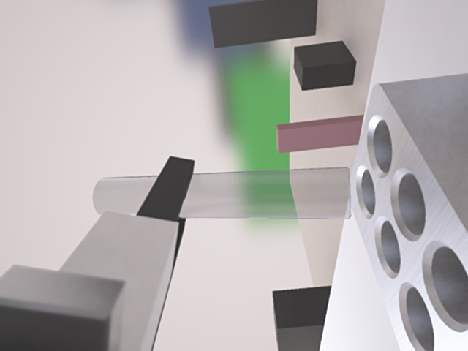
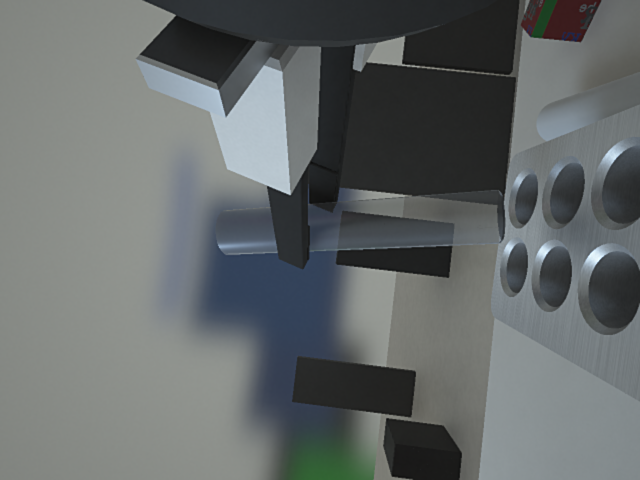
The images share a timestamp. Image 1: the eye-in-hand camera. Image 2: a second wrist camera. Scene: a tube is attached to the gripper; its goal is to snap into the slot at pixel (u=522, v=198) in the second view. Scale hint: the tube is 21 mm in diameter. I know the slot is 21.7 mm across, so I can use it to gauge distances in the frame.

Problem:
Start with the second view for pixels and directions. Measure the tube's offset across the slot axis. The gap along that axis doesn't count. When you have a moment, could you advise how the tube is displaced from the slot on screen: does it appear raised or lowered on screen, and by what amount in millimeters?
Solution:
Lowered, 8 mm

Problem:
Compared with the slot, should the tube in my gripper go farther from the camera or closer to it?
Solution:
It should go farther from the camera.

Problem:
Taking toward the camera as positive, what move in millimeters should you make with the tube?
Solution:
-15 mm

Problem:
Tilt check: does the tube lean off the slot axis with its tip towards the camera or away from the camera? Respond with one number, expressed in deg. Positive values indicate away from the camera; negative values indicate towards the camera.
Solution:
-13

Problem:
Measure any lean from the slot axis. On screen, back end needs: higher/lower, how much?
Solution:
Higher, 11°

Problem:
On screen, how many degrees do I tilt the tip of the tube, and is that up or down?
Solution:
11°, down
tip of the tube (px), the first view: (350, 192)
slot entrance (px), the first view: (378, 146)
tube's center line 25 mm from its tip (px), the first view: (288, 194)
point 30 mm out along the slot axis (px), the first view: (304, 155)
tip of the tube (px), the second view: (501, 216)
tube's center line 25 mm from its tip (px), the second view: (434, 220)
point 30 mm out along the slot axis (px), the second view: (451, 190)
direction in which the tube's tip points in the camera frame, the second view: [0.96, -0.05, -0.28]
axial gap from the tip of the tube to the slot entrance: 1.4 cm
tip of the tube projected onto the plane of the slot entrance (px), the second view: (536, 220)
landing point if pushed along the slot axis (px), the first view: (385, 189)

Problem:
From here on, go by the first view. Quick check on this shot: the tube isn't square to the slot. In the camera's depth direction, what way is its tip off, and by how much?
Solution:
Toward the camera, 16°

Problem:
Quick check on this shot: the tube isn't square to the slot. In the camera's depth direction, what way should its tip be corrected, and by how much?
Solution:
Away from the camera, 16°
